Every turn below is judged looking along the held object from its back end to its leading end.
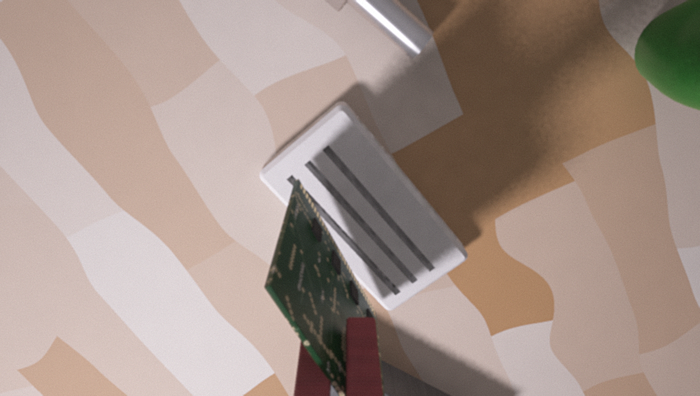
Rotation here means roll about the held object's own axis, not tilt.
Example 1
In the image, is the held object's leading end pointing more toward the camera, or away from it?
away
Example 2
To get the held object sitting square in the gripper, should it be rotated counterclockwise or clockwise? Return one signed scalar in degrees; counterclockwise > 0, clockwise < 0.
-27
